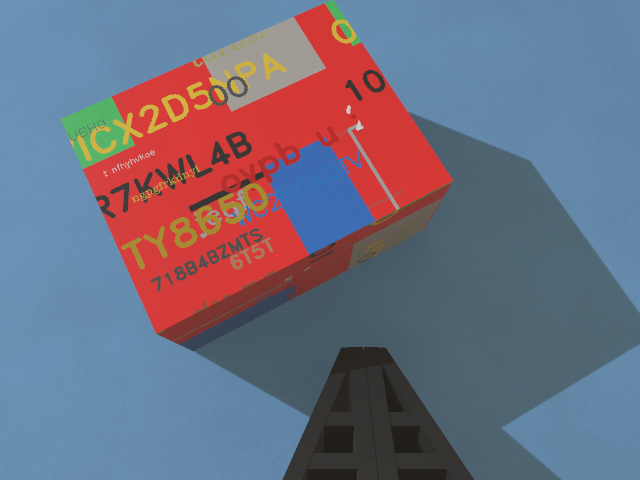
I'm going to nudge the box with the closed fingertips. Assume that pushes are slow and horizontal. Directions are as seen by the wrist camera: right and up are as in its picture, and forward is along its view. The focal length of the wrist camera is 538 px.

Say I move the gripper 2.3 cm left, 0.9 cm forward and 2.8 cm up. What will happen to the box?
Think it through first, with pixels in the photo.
The push goes from (361, 372) to (261, 246).
In the photo, it goes mostly up.
The center of mass is at (261, 180). Projected to the push's height, it's at (264, 195).
The push's line passes left of the center of mass.
Pushing up, left of the center of mass, turns it clockwise.
Answer: It slides, and turns clockwise by about 15° (seen from above).
